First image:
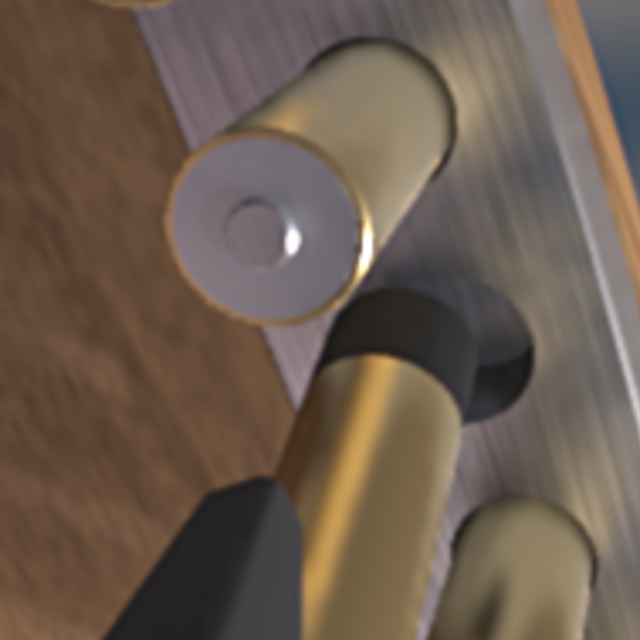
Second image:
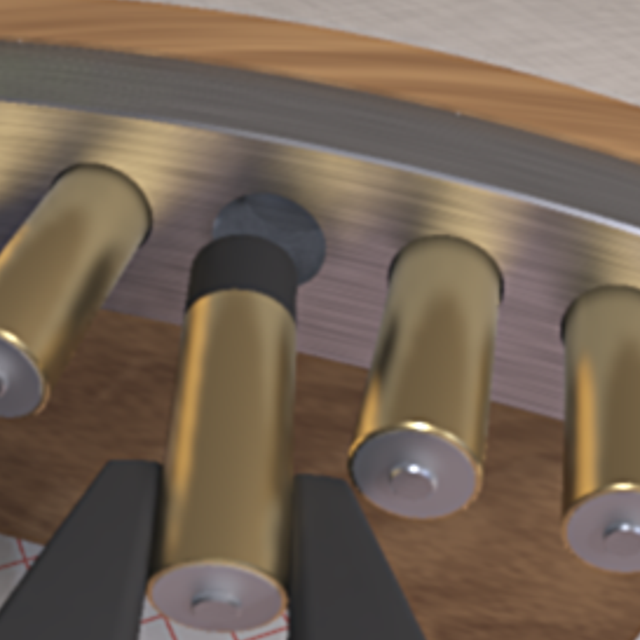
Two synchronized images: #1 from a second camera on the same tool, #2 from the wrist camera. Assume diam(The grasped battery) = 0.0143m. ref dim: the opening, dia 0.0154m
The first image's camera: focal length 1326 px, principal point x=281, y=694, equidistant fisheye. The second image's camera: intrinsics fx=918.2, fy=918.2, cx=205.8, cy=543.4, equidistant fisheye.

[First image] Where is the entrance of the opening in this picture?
x=455, y=351
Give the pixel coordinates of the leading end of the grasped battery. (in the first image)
x=402, y=349
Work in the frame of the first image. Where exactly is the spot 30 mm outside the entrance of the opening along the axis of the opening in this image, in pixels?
x=392, y=499
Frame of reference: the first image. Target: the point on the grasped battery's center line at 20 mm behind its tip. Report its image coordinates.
x=362, y=483
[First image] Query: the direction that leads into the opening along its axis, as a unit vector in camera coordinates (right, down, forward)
[0.27, -0.59, 0.76]
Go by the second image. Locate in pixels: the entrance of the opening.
x=268, y=243
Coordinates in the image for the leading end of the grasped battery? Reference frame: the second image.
x=243, y=274
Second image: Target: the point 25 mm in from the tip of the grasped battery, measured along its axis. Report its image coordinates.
x=232, y=412
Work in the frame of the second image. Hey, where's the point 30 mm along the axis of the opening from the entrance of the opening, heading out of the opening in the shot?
x=206, y=391
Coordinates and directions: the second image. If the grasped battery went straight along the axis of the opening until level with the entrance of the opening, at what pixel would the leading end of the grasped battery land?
x=248, y=263
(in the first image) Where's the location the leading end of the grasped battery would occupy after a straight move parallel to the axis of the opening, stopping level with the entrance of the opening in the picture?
x=407, y=338
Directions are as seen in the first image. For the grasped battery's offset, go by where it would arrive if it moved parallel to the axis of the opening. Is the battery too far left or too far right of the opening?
left
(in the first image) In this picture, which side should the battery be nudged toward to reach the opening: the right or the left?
It should be nudged toward the right.
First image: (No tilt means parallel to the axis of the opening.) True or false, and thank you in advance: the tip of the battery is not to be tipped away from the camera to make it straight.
False
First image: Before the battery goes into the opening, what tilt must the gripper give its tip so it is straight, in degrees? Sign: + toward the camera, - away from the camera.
-10.5°
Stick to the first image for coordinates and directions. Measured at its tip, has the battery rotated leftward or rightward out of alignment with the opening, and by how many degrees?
Leftward, 5.6°
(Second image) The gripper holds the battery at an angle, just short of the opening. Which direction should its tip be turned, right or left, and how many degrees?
Right, 11.9 degrees
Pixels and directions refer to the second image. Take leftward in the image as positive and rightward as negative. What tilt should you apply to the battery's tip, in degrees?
-11.9°
